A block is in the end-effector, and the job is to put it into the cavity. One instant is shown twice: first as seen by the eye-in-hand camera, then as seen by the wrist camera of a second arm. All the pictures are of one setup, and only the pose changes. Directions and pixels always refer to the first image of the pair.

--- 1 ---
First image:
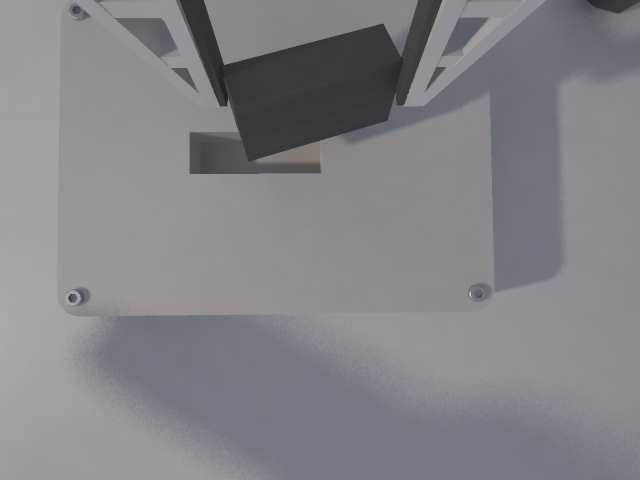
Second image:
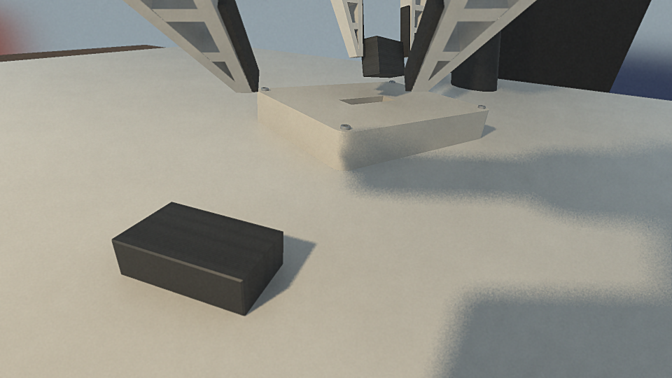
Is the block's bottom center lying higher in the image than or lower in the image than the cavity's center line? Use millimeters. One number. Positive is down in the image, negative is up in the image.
-5
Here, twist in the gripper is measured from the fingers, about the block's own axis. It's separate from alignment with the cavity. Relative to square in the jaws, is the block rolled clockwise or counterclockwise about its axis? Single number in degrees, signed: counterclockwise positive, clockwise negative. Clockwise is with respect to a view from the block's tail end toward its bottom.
19
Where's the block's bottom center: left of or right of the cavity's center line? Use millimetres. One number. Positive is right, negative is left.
17
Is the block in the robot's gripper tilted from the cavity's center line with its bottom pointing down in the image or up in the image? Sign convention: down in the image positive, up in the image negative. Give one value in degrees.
18
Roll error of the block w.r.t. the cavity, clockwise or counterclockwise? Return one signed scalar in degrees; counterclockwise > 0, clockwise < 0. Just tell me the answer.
18

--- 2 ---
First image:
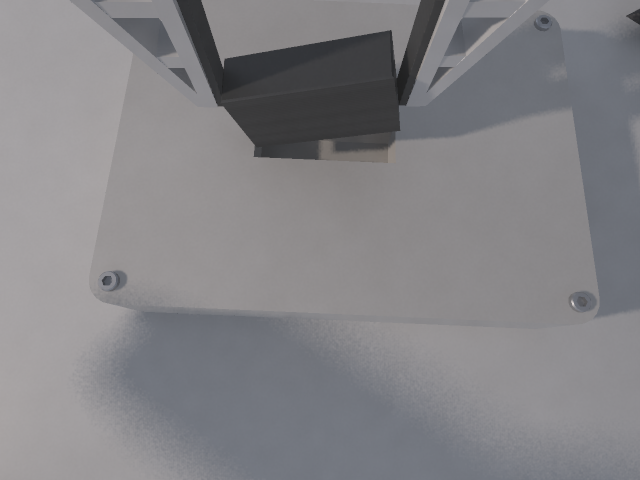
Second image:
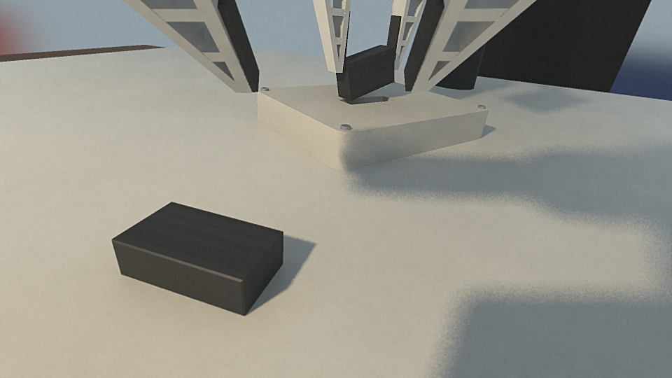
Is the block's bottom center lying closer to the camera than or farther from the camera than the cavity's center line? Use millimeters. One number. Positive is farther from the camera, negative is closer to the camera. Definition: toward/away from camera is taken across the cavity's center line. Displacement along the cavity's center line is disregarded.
2
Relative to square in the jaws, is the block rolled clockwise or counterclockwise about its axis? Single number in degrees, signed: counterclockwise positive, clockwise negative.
-1
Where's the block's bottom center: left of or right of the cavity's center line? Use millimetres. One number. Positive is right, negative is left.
0
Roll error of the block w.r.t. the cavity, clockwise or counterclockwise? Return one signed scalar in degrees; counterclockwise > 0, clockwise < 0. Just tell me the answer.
2

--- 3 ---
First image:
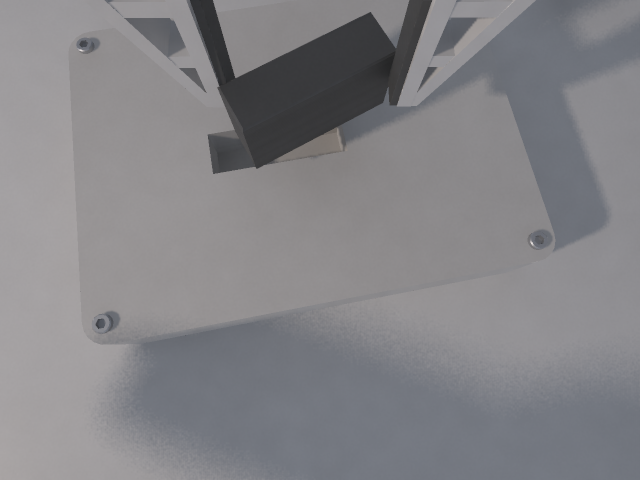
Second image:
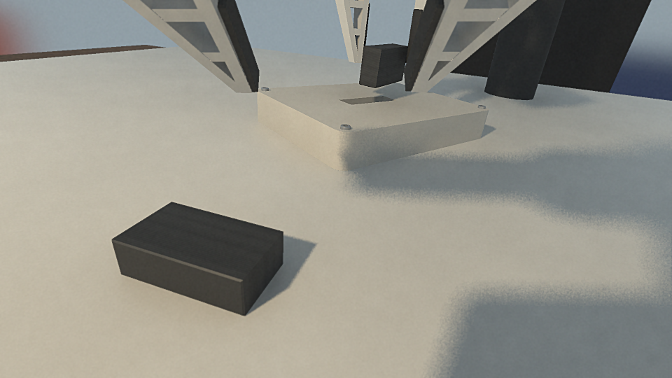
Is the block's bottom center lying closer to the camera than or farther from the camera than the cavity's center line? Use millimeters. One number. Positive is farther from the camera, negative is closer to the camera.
1
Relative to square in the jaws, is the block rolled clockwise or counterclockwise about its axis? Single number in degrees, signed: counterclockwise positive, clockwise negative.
29
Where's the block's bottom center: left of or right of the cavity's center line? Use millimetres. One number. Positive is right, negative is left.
10
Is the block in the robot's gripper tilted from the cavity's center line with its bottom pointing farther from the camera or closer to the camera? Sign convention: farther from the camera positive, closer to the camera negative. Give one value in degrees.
2
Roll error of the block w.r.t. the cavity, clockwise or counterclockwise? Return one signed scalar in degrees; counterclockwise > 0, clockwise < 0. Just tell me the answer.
19

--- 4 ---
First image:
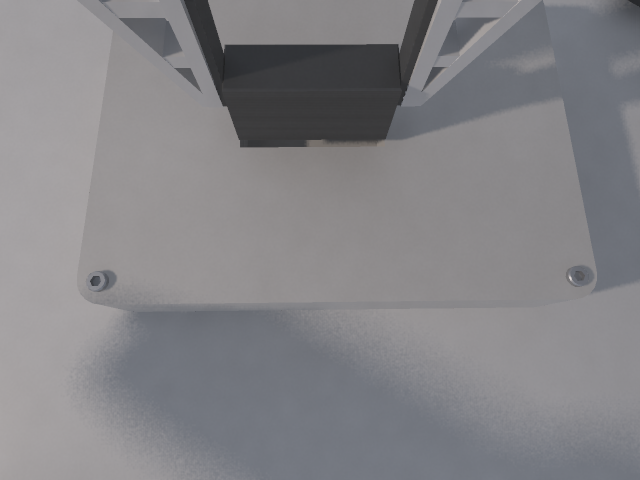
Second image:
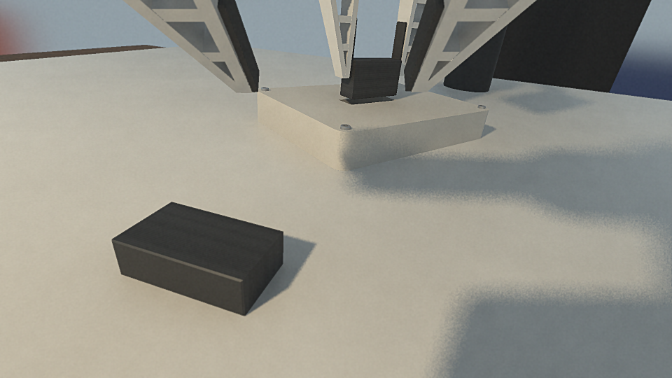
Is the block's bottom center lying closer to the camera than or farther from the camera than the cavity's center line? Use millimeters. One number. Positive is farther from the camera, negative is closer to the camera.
0
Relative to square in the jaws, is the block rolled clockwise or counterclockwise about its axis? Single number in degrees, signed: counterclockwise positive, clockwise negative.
0
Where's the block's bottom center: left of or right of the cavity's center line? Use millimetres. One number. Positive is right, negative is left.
0
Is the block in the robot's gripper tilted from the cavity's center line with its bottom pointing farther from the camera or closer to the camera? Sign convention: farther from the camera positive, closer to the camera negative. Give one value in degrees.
0
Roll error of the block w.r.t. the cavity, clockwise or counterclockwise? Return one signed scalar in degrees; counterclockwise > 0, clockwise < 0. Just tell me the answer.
0
